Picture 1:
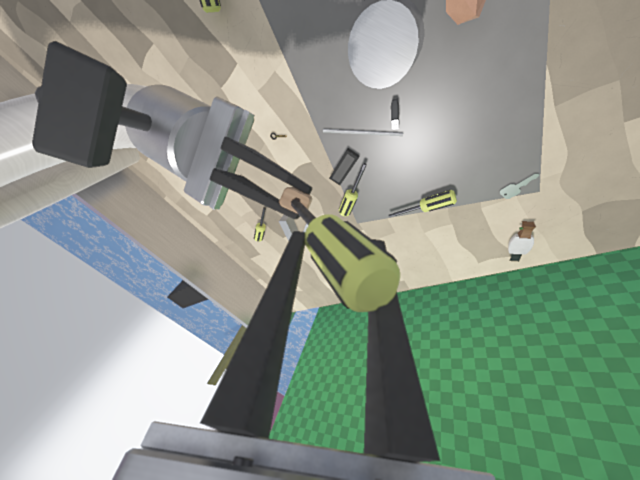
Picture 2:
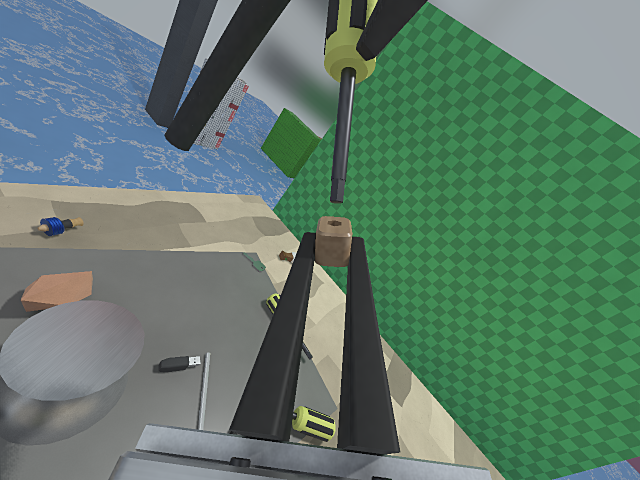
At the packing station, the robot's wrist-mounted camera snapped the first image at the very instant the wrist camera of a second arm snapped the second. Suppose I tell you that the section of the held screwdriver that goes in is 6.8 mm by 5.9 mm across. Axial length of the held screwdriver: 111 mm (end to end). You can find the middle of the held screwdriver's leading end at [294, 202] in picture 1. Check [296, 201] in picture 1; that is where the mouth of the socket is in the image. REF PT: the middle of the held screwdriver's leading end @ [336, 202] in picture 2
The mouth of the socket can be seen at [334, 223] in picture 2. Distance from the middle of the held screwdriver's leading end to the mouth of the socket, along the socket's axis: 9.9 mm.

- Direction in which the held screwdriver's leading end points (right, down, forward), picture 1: [-0.35, -0.41, 0.84]
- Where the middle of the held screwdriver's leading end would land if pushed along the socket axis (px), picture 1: [296, 201]
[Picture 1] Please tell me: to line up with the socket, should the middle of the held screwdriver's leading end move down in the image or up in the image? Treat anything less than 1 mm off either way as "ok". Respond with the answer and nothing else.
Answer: ok
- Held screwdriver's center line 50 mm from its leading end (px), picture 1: [317, 227]
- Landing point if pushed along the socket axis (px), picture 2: [334, 223]
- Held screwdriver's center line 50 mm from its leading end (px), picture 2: [346, 92]
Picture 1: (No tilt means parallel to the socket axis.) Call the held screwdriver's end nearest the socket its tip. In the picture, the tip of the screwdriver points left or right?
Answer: left
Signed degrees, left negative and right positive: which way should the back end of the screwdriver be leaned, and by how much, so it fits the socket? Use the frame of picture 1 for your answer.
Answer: -23°
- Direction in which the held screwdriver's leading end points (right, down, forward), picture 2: [-0.10, 1.00, 0.00]
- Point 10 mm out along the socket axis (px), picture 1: [294, 202]
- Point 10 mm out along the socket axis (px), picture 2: [336, 202]
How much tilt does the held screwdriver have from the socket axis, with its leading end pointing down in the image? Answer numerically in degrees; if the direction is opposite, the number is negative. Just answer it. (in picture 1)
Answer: -12
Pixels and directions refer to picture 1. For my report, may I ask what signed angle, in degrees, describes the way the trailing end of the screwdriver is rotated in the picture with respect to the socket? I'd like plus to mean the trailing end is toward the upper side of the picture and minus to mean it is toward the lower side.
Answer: -12°
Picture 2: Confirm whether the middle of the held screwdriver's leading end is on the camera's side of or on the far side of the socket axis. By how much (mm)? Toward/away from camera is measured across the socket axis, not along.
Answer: Far side, 0.2 mm
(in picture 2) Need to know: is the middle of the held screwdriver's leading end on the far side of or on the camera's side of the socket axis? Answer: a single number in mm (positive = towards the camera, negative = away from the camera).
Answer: -0.2
